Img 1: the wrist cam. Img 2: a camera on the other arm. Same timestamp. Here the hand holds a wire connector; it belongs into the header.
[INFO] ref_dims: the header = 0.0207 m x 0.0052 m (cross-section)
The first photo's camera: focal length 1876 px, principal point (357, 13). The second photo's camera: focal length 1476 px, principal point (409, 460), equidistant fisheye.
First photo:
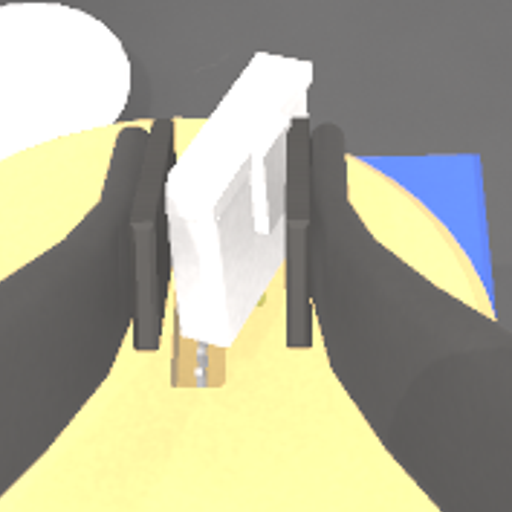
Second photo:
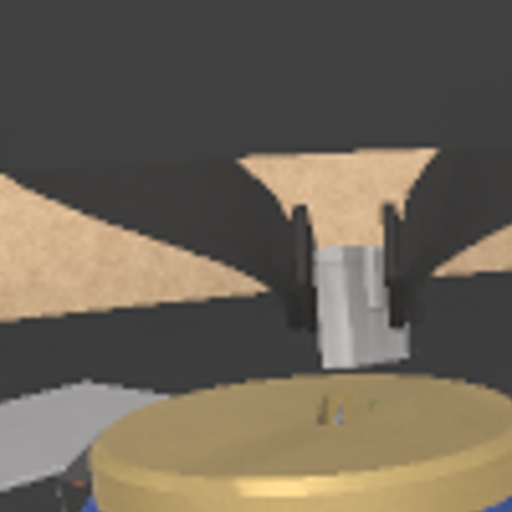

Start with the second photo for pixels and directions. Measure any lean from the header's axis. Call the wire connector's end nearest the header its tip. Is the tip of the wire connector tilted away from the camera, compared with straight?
No

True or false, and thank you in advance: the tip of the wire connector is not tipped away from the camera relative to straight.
True

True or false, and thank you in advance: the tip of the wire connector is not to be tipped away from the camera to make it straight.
False

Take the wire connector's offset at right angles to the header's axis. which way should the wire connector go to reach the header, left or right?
left

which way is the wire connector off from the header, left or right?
right

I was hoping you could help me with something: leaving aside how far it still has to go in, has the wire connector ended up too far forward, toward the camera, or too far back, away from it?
forward

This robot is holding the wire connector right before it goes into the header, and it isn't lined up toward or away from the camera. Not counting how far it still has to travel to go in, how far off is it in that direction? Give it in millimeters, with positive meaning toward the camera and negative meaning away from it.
+2.7 mm
